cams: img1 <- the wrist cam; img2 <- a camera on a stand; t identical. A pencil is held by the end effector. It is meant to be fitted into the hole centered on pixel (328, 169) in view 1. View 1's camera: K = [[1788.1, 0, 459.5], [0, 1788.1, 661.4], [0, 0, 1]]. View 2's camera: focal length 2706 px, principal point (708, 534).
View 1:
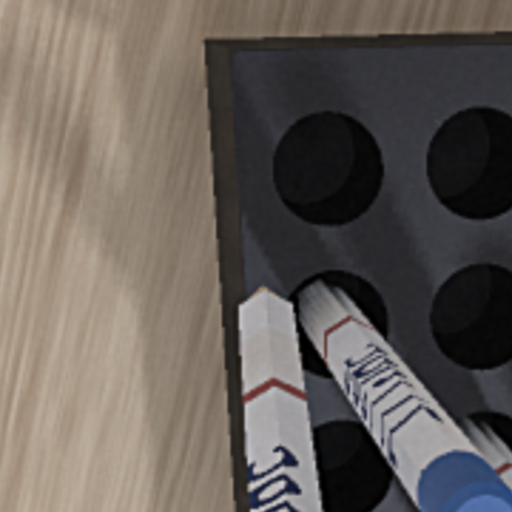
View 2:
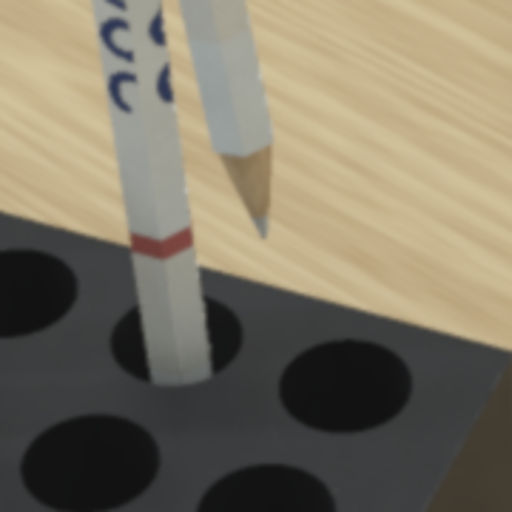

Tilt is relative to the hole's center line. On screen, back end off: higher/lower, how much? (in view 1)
Lower, 8°
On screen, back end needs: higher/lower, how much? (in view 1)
Higher, 8°
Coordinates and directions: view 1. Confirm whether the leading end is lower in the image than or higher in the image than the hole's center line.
Lower
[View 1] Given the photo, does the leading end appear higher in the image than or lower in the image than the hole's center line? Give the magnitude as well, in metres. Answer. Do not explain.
Lower, 0.0148 m
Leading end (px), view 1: (263, 289)
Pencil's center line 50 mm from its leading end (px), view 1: (275, 418)
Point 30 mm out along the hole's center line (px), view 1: (357, 191)
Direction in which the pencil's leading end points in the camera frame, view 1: [-0.12, -0.48, 0.87]
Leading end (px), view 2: (264, 236)
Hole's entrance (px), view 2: (345, 385)
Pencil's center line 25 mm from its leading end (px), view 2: (224, 54)
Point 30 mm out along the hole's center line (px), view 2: (329, 191)
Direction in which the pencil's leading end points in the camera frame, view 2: [0.07, 0.74, 0.67]
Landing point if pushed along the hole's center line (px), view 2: (270, 295)
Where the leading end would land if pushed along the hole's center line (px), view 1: (257, 278)
